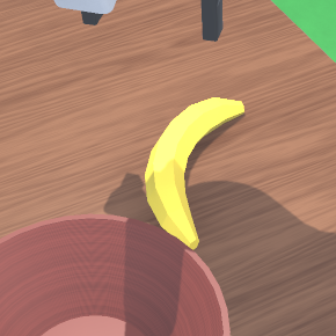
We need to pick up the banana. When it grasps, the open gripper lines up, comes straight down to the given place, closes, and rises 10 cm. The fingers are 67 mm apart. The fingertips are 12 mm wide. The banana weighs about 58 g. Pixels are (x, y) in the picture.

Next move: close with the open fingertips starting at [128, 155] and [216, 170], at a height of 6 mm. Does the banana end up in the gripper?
Yes
